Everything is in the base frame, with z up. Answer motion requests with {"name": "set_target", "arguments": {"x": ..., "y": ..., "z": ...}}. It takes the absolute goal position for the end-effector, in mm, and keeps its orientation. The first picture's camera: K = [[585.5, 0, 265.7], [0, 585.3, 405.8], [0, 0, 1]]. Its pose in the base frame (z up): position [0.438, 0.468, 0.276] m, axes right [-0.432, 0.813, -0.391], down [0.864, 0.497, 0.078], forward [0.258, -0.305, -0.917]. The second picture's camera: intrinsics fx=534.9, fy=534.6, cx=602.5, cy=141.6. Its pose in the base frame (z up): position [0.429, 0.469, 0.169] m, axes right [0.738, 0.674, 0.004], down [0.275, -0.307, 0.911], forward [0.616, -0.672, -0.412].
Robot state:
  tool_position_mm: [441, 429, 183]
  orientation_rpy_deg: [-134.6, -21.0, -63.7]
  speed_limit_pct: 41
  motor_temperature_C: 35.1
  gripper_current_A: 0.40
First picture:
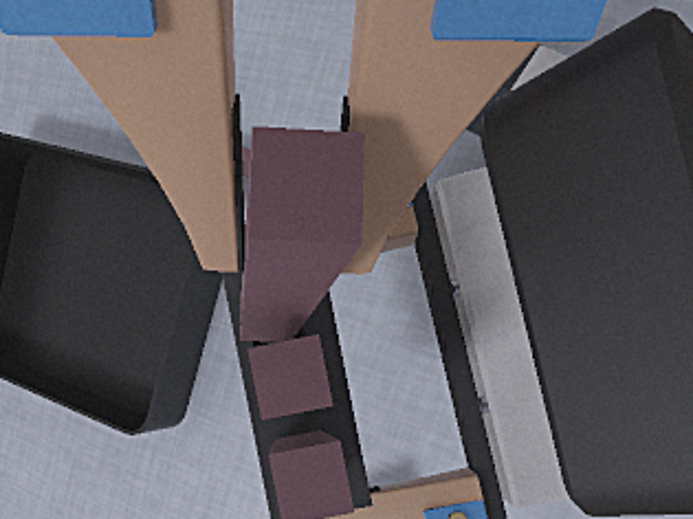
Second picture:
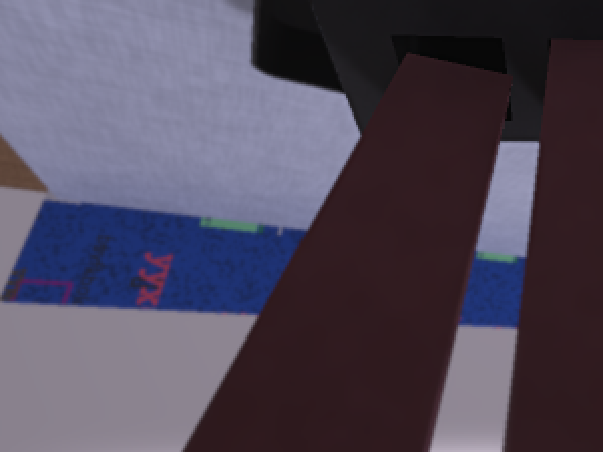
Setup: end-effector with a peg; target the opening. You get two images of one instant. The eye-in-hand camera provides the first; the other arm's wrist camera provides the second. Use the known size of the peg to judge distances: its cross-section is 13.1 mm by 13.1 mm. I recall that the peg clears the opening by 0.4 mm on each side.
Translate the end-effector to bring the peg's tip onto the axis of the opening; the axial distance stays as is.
{"name": "set_target", "arguments": {"x": 439, "y": 430, "z": 182}}
